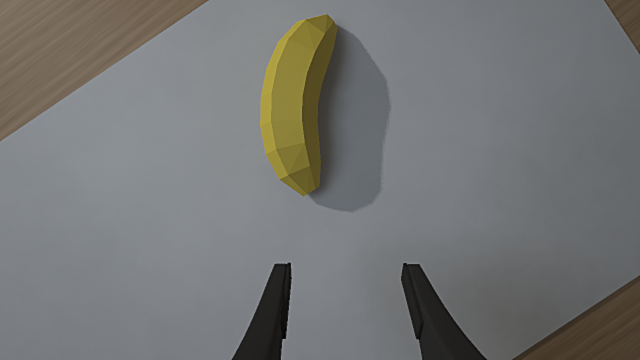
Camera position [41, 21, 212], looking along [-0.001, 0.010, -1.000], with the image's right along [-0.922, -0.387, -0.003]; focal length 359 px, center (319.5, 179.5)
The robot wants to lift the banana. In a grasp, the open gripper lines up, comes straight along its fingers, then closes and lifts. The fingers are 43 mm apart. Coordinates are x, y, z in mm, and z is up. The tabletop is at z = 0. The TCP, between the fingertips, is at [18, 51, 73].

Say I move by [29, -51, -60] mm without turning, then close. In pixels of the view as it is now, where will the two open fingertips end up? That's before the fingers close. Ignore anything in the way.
[288, 137] and [365, 137]

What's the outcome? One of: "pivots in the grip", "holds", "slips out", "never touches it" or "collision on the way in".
collision on the way in
